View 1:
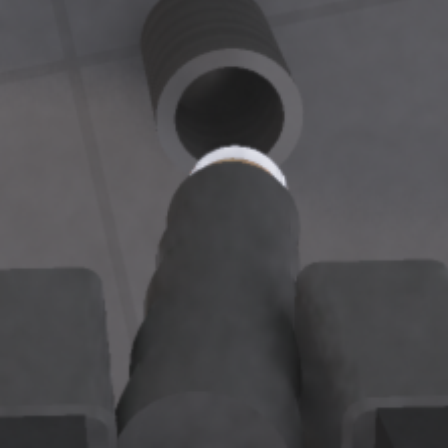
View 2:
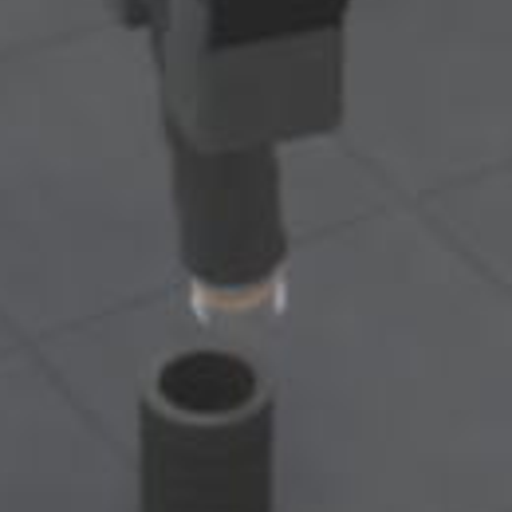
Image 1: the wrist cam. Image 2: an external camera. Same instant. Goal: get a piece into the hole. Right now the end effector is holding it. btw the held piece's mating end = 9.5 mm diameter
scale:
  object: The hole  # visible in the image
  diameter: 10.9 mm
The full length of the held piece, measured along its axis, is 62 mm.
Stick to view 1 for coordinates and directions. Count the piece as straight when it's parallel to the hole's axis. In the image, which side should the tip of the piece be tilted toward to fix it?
Left

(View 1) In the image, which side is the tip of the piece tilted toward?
Right

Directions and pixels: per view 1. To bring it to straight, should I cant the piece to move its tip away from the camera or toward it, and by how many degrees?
Tip toward the camera, 12°

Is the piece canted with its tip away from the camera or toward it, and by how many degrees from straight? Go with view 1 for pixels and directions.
Tip away from the camera, 12°

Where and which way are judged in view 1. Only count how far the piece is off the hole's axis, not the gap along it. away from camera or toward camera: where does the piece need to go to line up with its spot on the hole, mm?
toward camera, 4 mm

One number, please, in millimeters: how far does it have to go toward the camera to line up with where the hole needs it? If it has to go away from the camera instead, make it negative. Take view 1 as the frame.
+4 mm
